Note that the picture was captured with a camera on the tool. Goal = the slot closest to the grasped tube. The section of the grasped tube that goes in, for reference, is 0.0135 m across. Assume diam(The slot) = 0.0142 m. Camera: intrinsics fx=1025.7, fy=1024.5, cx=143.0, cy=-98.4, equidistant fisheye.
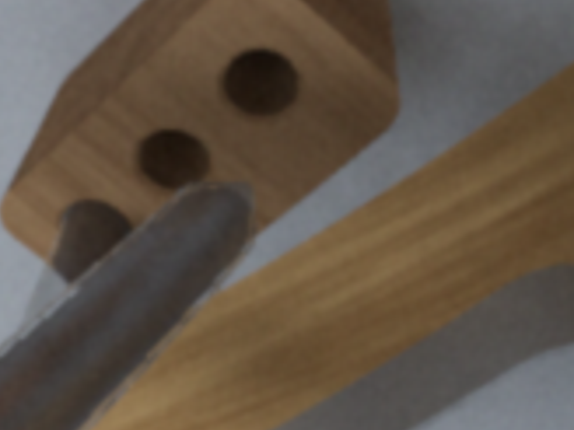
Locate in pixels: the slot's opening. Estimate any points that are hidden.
(260, 86)

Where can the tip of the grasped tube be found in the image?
(244, 191)

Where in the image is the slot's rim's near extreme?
(265, 52)

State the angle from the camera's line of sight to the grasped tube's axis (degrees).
32°

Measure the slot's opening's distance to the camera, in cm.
18.8 cm

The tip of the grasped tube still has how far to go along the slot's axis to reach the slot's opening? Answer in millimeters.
34 mm

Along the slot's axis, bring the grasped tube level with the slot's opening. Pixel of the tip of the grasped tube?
(260, 85)

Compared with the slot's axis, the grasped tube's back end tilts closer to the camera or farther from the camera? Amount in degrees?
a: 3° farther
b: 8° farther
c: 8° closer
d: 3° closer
c

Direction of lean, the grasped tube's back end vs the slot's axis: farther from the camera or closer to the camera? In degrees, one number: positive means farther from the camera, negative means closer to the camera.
-8

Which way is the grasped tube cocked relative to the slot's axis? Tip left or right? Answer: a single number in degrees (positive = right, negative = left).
18

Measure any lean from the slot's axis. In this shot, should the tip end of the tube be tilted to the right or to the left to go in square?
It should be tilted to the left.
